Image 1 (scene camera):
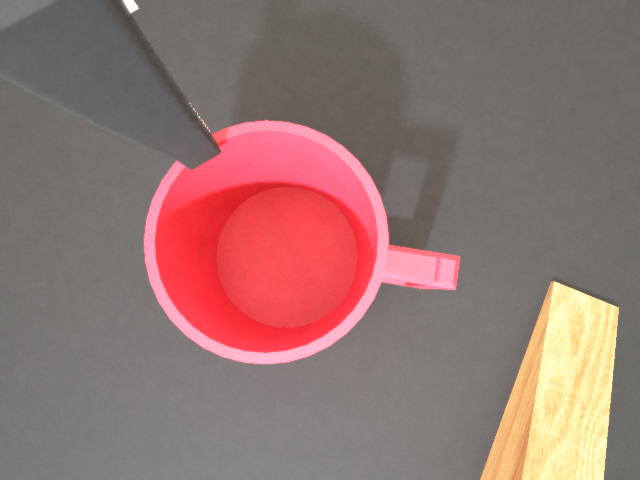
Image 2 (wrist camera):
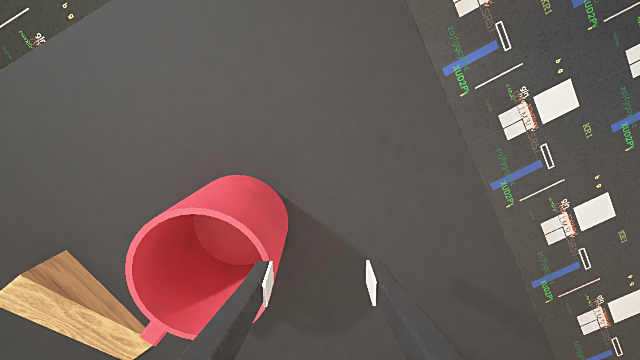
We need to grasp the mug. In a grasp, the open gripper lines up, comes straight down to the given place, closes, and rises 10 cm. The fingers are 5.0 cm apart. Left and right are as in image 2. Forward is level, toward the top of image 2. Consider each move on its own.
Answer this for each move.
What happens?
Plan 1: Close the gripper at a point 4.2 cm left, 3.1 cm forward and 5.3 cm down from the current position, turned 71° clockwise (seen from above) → A finger hits the mug on the way in.
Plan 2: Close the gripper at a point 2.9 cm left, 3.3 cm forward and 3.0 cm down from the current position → A finger hits the mug on the way in.
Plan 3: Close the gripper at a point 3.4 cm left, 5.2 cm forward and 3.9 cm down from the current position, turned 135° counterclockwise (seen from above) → The fingers miss it, and close on air.
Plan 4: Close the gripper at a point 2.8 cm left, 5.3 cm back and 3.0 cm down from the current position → The fingers miss it, and close on air.
